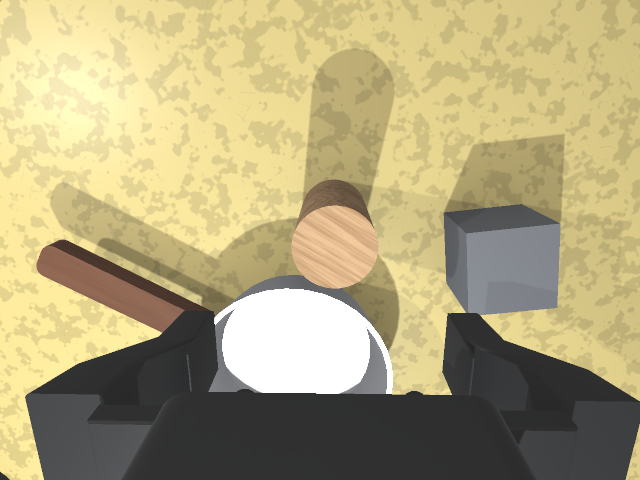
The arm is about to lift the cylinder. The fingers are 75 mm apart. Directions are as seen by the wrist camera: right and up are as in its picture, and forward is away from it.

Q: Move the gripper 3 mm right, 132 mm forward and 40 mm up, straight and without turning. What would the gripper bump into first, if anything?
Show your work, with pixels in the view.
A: Path of the gripper's tip: (329, 341) to (330, 230)
Height above the table: 164 mm to 27 mm
After 130 mm, the body of the gripper hits the cylinder at (378, 250).
Answer: The cylinder
